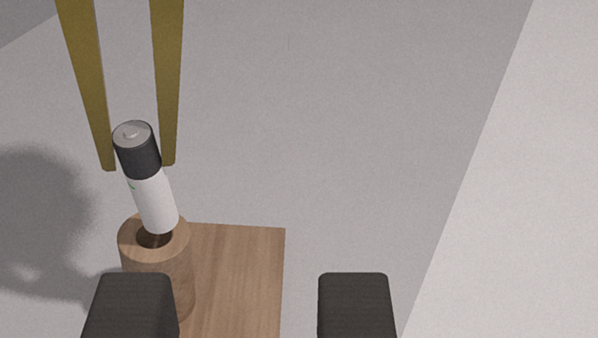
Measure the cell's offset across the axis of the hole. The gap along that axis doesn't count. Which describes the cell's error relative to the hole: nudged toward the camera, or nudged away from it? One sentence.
It's nudged toward the camera.

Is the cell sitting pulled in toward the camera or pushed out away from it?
Pulled in toward the camera, 2.6 mm.

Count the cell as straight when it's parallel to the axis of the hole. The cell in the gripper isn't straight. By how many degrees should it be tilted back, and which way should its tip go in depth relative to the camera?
5.3°, tip toward the camera

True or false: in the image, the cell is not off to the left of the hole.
True

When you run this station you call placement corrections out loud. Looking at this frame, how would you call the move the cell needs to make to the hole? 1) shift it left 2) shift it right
1

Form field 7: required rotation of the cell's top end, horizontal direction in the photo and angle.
Right, 7.1°

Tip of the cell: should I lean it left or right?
Left.
